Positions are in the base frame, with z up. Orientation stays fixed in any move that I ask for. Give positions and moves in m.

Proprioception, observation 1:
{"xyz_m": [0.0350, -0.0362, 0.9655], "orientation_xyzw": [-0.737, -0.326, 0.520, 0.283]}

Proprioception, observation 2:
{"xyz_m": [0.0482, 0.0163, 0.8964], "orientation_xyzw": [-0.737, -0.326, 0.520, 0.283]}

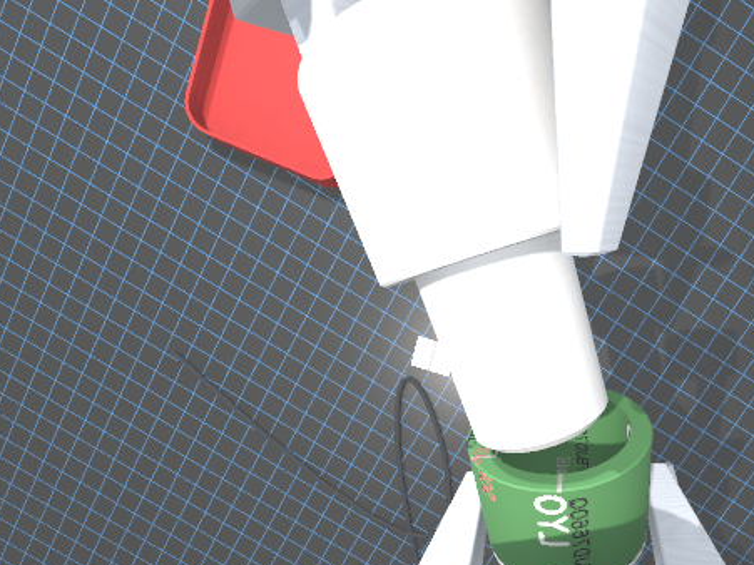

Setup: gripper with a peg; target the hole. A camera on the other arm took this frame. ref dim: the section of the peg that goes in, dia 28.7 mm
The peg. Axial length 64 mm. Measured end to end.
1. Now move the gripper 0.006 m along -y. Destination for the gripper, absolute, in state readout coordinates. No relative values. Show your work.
Now at [0.0482, 0.0163, 0.8964]
Move by [0.0000, -0.0060, 0.0000]
x: 0.0482 + 0.0000 = 0.0482
y: 0.0163 - 0.0060 = 0.0103
z: 0.8964 + 0.0000 = 0.8964
Answer: [0.0482, 0.0103, 0.8964]
